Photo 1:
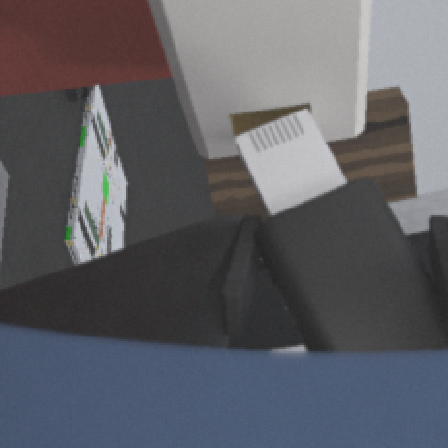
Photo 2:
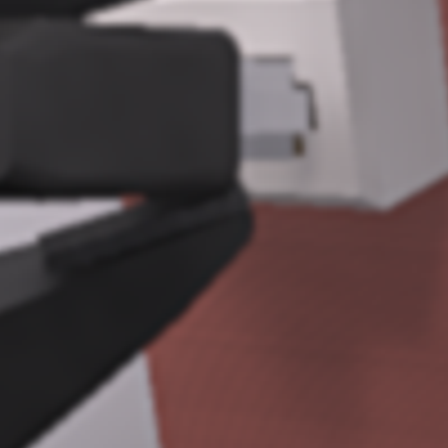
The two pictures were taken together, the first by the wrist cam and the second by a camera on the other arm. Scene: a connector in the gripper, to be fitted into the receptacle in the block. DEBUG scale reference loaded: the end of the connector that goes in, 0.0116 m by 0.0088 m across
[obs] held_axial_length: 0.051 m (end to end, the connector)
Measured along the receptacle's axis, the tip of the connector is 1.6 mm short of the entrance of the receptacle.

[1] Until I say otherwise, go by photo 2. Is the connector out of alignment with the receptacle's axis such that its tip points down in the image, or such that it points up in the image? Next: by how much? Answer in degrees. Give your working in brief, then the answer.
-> Tip at (271, 110)
30 mm back along its center line: (108, 111)
If it were straight, that would be at (116, 183)
The difference has a component of 68.2 px up in the image
At about 9.39 px/mm, that's 68.2 / 9.39 = 7.3 mm
Its tail end leans asin(7.3 / 30) = 14° that way, so its tip points down in the image
Final answer: Down, 14°
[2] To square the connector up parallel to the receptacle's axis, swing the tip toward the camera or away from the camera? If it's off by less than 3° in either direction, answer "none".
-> Toward
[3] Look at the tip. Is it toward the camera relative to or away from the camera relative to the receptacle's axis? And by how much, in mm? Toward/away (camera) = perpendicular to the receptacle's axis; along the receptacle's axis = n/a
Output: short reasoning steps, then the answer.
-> Photo 2: tip at (271, 110), receptacle at (273, 105)
Photo 1: tip at (272, 131), receptacle at (271, 120)
Let g be the gap along the axis, d the offset away from photo 2's camera, and s the offset downward in photo 2
s ≈ 0.4 mm
In photo 2 it looks 0.4 mm out along the axis: 0.61 g + 0.79 d = 0.4
In photo 1 it looks 1.8 mm out along the axis: 0.88 g - 0.44 d + 0.17 s = 1.8
Solving: g = 1.6 mm, d = -0.7 mm
Final answer: Toward, 0.7 mm
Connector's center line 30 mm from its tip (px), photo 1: (362, 305)
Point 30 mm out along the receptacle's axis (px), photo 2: (119, 177)
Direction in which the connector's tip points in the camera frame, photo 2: [0.62, -0.03, 0.78]
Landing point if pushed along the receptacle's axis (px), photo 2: (278, 106)
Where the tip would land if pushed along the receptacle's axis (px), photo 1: (270, 122)
